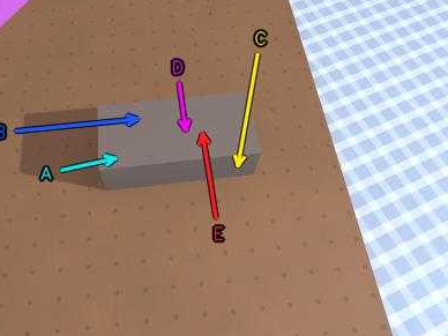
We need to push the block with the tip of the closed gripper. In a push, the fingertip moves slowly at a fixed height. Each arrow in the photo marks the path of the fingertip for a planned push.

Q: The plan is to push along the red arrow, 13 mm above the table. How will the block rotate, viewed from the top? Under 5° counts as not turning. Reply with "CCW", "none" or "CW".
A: CCW

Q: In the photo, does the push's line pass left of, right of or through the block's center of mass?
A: Right of it

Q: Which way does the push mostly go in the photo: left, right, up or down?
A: up

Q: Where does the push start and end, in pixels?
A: From (215, 217) to (202, 133)
